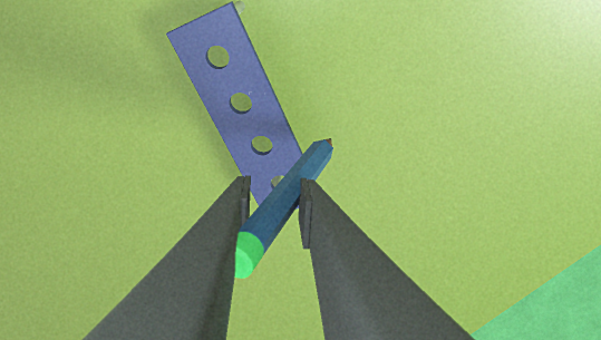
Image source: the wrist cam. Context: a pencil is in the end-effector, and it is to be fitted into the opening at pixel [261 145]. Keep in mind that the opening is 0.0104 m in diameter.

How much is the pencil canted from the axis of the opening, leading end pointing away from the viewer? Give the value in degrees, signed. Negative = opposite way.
2

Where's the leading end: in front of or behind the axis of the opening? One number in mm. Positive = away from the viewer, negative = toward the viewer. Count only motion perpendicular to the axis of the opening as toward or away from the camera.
-13.7

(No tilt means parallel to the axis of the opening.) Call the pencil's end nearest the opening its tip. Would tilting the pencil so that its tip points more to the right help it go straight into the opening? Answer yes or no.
no

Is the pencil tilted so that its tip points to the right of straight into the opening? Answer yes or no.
yes
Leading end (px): (330,139)
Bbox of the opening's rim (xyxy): [250, 135, 272, 155]
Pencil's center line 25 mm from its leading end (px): (313,161)
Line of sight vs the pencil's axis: 26°
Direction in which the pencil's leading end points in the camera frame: [0.41, -0.38, 0.83]
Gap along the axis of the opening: 7.9 mm
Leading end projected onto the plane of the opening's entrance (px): (330,131)
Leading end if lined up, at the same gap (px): (258,153)
